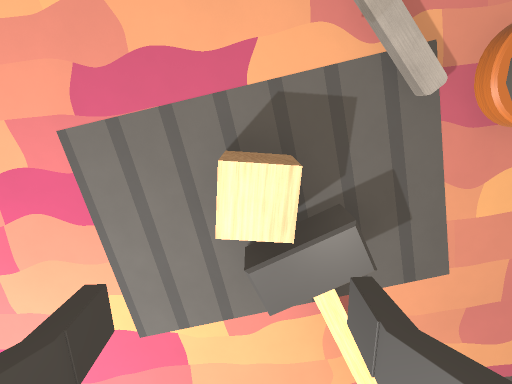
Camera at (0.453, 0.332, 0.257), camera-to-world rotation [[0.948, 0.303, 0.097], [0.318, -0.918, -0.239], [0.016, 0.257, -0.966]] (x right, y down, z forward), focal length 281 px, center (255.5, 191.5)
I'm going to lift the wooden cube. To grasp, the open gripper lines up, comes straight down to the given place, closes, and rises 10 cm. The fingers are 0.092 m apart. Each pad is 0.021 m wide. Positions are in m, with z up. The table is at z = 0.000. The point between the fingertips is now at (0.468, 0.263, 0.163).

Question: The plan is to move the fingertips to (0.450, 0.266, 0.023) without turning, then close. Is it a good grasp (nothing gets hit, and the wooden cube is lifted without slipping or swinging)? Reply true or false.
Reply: false
